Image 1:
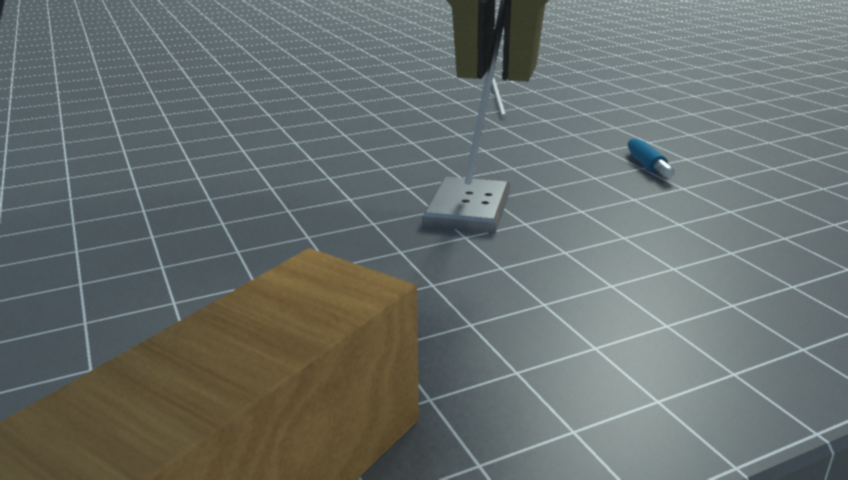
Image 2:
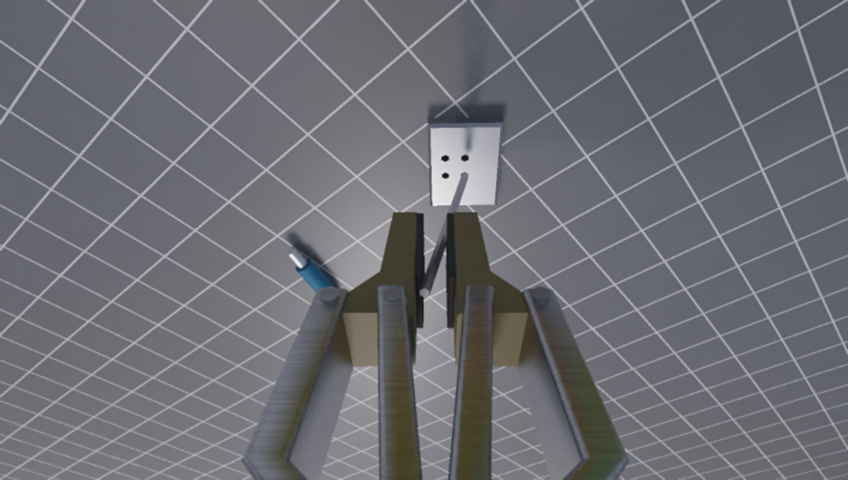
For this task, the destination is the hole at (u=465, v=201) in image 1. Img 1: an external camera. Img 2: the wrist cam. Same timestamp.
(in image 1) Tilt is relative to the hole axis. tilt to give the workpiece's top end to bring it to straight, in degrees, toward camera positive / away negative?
-14°

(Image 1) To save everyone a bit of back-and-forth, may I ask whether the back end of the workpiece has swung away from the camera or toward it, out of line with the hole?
Toward

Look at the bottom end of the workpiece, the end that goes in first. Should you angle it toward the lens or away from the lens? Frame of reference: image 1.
toward

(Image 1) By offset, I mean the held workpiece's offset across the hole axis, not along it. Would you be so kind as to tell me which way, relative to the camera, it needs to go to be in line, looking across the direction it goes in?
Toward the camera

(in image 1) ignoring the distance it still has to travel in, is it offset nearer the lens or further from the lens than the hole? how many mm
further from the lens, 3.8 mm

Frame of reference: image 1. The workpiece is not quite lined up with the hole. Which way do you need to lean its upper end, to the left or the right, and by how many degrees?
To the left, 8°

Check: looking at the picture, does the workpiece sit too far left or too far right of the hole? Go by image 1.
Too far right
